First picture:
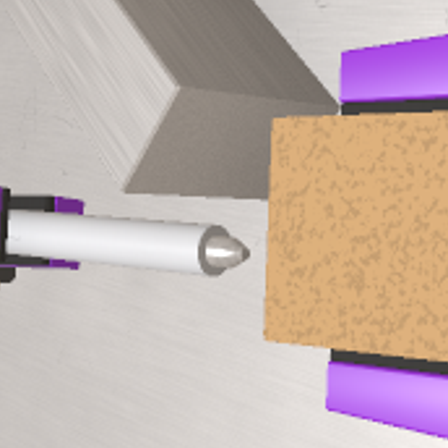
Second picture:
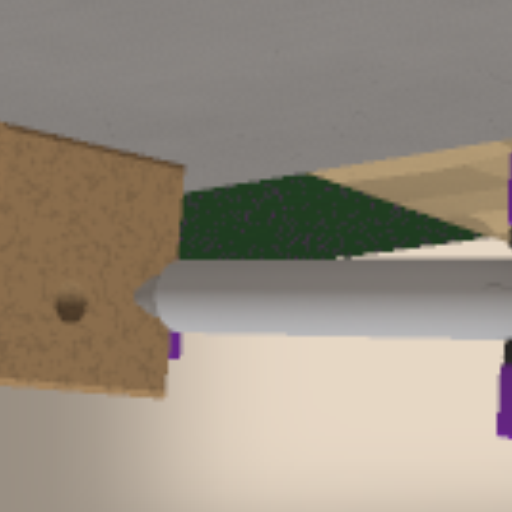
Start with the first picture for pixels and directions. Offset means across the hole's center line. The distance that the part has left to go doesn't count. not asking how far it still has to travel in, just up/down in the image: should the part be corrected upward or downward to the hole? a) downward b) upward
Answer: b
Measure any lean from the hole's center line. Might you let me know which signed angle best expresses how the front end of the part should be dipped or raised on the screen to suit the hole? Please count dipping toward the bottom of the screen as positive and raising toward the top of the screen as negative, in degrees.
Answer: -2°
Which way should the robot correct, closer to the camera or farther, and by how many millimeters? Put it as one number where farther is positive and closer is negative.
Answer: -0.7 mm
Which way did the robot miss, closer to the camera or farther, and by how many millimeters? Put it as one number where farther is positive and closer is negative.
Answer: +0.7 mm
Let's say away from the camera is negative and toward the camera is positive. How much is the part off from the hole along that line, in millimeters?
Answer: -0.7 mm
